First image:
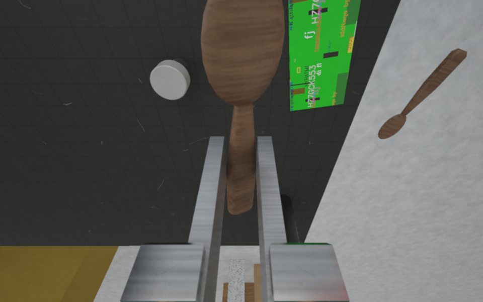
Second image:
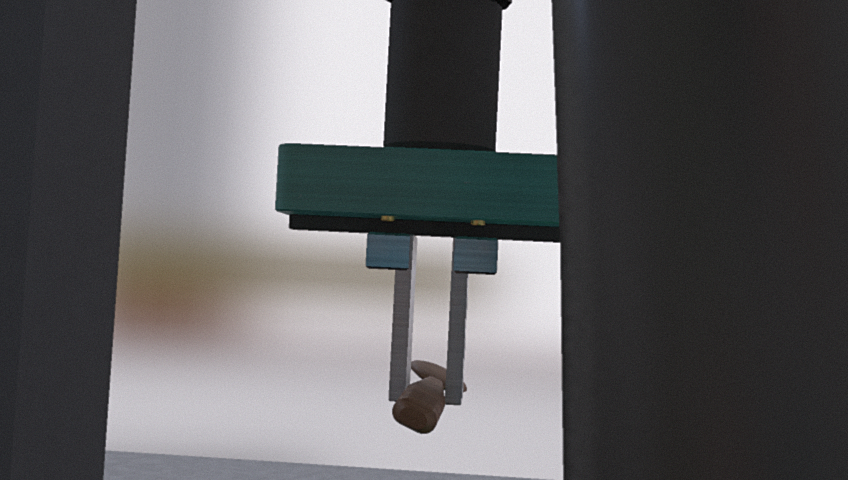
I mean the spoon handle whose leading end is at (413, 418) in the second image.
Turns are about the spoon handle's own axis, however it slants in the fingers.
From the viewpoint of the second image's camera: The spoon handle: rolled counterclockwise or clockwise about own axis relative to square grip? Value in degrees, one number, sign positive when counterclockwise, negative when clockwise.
-22.6
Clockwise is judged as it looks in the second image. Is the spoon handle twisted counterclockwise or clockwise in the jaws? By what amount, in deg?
22.6° clockwise
